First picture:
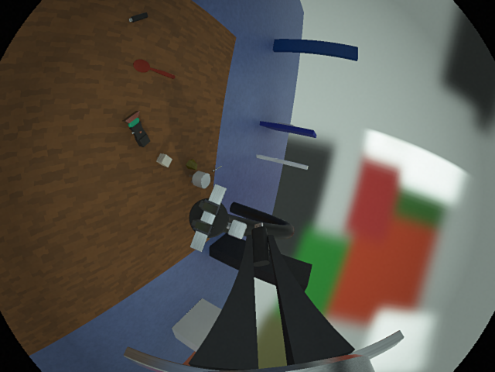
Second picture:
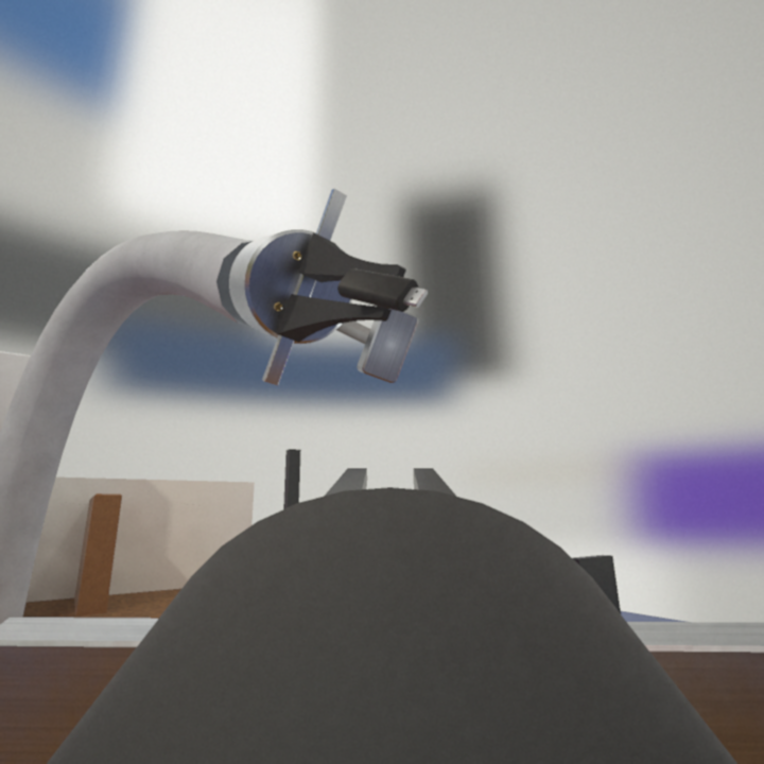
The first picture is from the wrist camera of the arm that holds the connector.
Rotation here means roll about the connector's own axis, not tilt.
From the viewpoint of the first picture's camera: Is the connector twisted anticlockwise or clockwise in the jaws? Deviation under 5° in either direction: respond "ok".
anticlockwise
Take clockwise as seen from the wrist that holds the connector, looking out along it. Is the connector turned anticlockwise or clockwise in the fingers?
anticlockwise
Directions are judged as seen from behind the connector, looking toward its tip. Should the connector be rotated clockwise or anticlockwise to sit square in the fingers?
clockwise
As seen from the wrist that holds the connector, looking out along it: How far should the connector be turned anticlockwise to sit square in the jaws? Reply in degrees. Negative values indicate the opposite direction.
-20
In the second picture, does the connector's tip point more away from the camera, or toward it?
toward
